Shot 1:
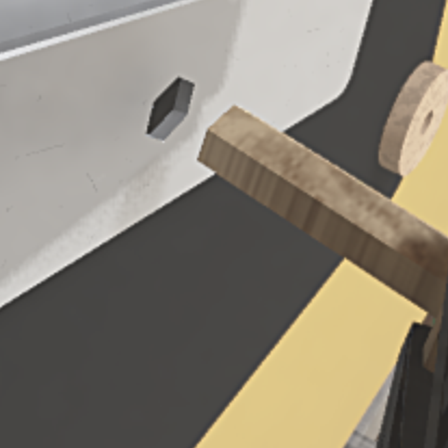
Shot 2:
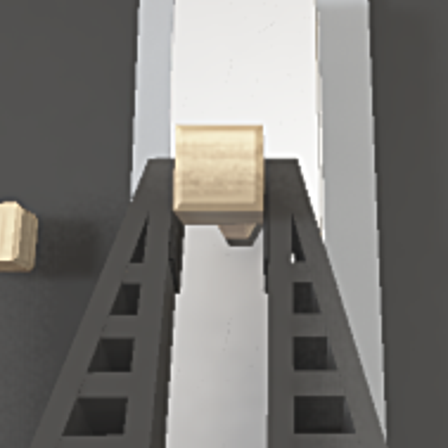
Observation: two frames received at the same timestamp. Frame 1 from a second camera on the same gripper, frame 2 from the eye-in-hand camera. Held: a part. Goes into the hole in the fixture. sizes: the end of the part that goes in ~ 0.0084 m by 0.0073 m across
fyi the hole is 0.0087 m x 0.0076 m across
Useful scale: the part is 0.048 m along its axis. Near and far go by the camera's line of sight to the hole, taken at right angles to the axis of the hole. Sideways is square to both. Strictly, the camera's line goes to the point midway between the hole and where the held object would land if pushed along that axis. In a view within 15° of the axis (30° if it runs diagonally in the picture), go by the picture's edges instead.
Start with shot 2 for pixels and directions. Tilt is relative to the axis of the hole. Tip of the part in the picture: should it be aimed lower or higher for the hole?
lower
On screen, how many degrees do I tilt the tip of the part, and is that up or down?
4°, down
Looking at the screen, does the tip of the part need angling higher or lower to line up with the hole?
Lower
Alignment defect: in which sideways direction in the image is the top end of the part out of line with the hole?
Right
